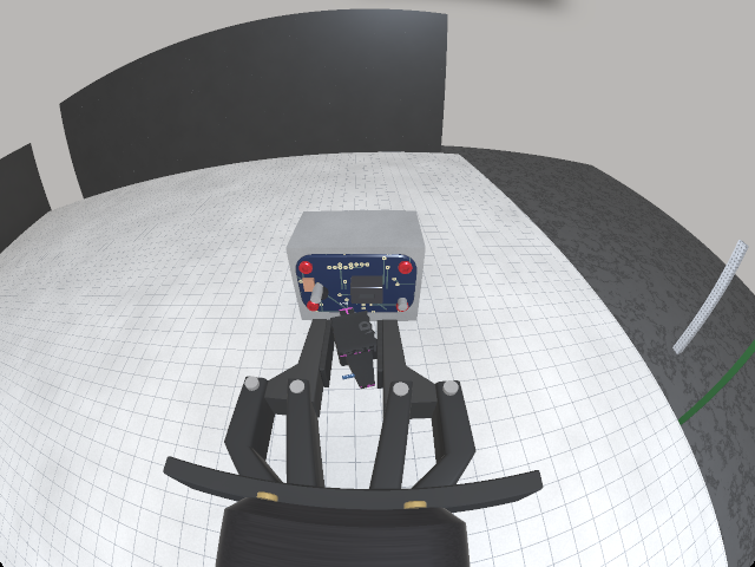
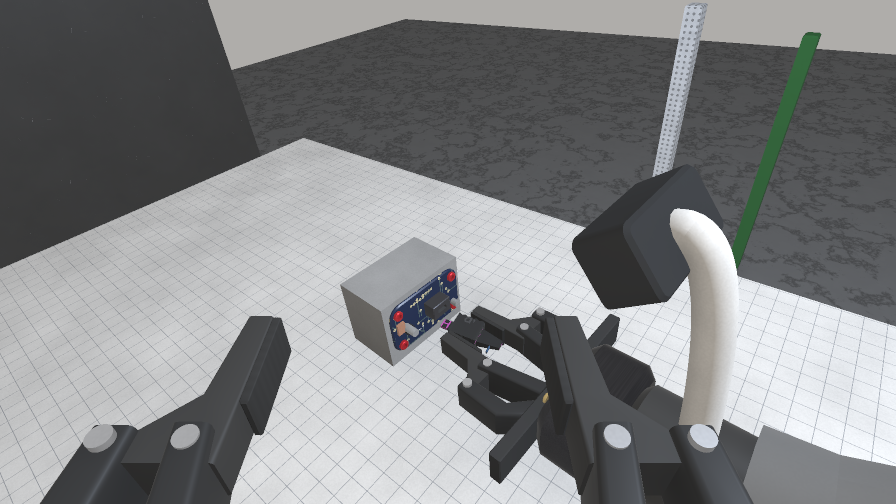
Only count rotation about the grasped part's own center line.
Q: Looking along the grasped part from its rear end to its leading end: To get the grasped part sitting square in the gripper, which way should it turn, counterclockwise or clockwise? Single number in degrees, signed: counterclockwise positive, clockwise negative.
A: 1
